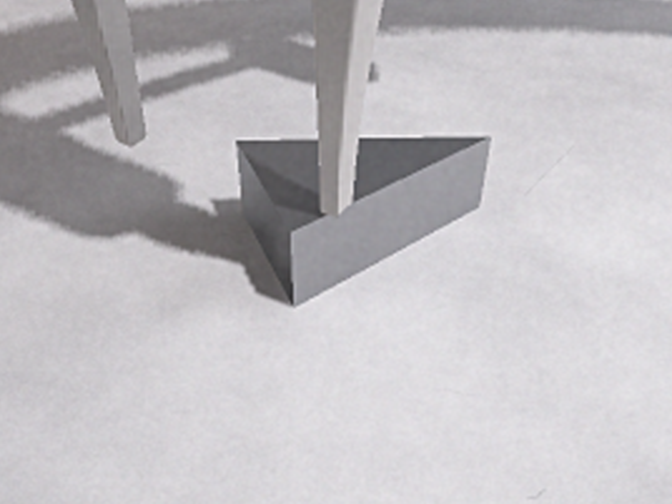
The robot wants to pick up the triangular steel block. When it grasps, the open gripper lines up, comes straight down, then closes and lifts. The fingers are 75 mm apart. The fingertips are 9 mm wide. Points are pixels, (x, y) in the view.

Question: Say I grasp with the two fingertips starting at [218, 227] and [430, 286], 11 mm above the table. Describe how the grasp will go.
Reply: It slips out of the fingers as they lift.
